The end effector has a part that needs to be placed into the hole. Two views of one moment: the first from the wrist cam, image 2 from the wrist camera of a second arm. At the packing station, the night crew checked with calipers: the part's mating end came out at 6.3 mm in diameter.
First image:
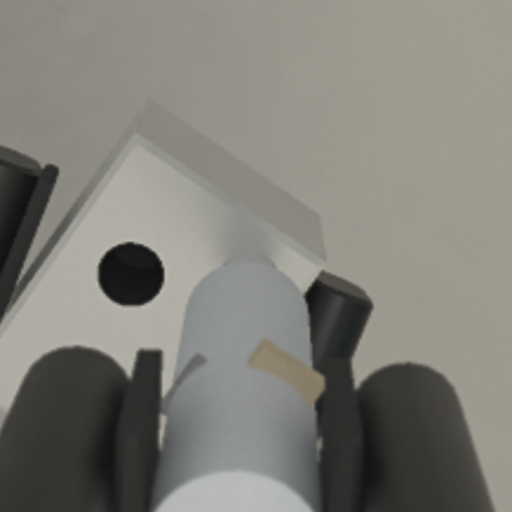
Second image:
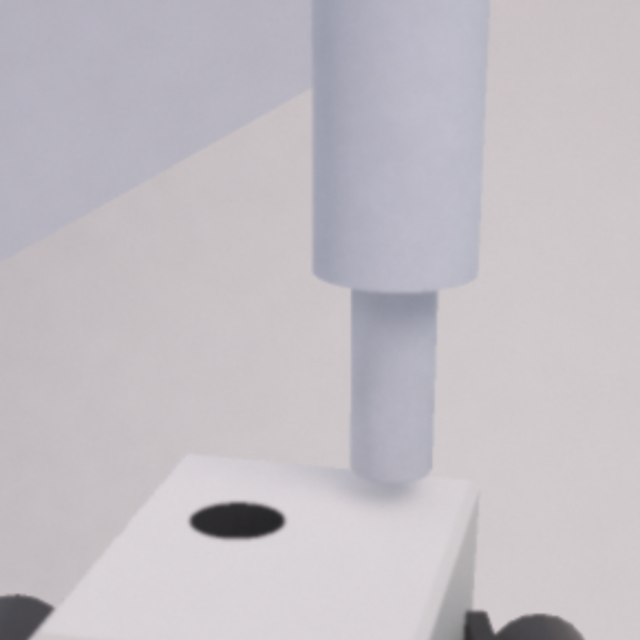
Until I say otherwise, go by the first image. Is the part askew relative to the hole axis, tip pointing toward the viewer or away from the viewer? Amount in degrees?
0°

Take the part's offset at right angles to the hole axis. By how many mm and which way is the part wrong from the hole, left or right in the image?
12.4 mm right

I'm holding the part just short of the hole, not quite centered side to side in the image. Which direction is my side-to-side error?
Rightward.

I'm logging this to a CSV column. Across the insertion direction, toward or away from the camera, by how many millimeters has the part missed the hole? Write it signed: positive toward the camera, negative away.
2.1

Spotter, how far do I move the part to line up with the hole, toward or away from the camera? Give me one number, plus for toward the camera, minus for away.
-2.1 mm

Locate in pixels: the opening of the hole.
(130, 274)

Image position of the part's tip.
(248, 278)

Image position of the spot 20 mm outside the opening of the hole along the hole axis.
(115, 333)

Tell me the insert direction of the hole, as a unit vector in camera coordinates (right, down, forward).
[-0.05, -0.26, 0.96]

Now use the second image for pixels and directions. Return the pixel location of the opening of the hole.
(237, 520)

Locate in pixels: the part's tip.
(391, 468)

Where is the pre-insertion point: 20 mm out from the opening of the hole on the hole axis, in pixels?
(234, 253)

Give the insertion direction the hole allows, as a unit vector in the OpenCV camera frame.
[-0.03, 0.91, 0.42]

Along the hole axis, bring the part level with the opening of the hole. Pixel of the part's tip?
(390, 495)

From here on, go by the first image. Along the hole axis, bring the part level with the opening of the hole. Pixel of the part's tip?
(249, 272)

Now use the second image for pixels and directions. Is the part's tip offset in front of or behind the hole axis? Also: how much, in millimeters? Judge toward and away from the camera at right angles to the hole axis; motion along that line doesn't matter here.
5.1 mm behind

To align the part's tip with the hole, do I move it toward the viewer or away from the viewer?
toward
